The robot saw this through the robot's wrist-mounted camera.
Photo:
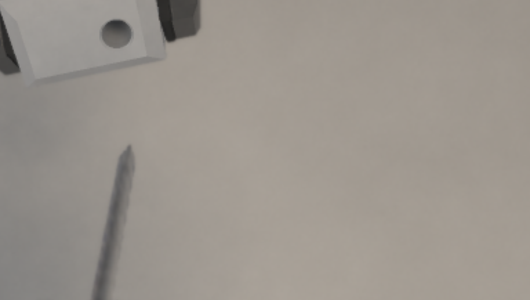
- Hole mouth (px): (116, 35)
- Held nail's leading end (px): (129, 145)
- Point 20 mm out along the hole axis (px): (113, 111)
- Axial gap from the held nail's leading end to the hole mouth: 23.6 mm
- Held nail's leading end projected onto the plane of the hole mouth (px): (130, 51)
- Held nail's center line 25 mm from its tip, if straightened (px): (128, 288)

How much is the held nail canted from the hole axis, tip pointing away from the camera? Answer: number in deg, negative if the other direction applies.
1

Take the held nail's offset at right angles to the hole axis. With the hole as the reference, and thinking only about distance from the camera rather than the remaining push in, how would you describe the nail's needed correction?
Closer to the camera

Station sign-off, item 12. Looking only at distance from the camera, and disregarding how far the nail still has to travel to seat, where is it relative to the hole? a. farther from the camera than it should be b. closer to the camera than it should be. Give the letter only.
a
